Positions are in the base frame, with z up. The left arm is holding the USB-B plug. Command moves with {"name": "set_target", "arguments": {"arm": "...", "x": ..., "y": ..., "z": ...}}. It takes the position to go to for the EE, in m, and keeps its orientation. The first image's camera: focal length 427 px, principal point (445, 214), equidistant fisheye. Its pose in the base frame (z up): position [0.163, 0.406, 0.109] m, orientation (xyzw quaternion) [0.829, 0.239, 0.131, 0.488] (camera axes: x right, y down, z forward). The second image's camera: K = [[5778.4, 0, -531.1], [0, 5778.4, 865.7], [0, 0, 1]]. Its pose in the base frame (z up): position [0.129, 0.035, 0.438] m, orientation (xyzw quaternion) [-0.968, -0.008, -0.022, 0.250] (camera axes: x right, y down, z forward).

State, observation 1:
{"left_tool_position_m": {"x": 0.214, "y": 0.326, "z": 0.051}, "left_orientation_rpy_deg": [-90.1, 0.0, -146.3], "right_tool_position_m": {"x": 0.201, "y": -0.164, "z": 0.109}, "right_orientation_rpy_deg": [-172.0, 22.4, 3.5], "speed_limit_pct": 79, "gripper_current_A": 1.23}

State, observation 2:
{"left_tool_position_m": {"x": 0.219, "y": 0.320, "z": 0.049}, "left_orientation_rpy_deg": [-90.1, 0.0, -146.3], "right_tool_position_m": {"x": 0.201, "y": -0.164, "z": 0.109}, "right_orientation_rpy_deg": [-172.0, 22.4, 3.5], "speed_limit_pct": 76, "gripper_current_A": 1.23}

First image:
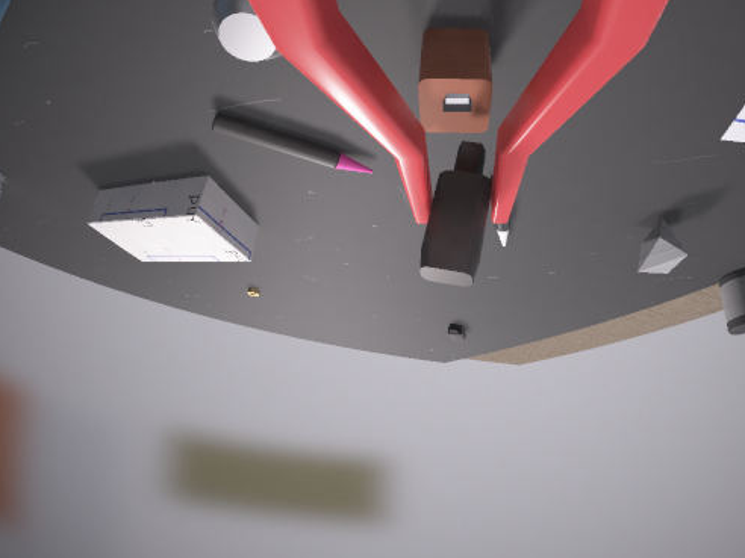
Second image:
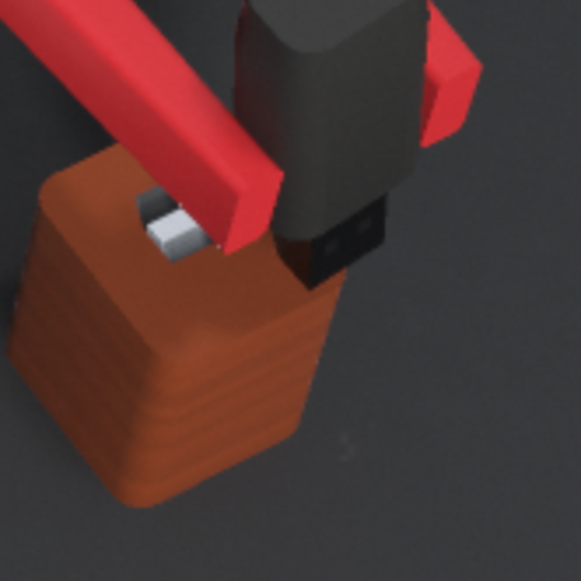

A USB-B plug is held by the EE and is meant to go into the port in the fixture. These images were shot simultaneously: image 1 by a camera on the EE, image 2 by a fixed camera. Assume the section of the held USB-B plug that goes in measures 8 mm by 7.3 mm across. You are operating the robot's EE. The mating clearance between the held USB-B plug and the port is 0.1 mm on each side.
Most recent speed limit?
76%
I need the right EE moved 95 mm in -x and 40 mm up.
{"name": "set_target", "arguments": {"arm": "right", "x": 0.106, "y": -0.164, "z": 0.149}}
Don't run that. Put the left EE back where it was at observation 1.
{"name": "set_target", "arguments": {"arm": "left", "x": 0.214, "y": 0.326, "z": 0.051}}
